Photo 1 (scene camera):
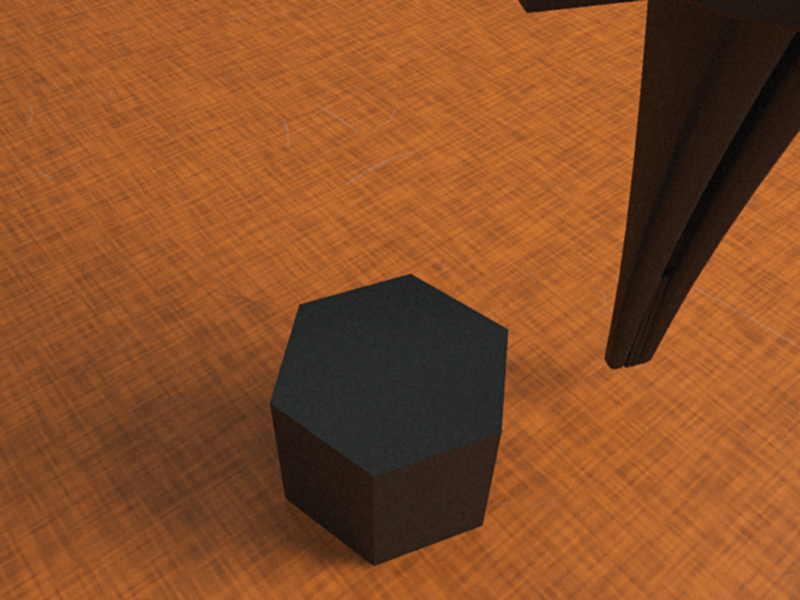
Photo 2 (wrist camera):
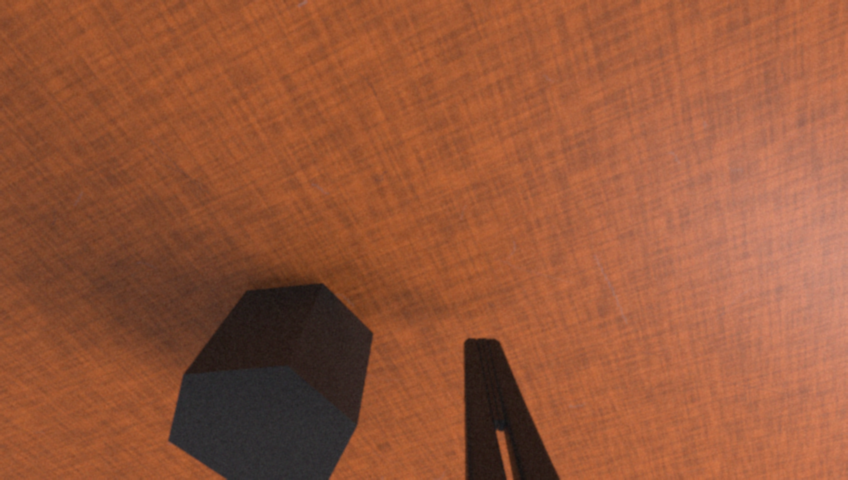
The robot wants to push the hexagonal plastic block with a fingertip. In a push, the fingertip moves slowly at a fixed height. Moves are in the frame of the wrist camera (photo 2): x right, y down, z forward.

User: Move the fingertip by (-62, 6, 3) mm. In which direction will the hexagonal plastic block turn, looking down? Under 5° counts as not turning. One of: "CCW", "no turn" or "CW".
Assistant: no turn
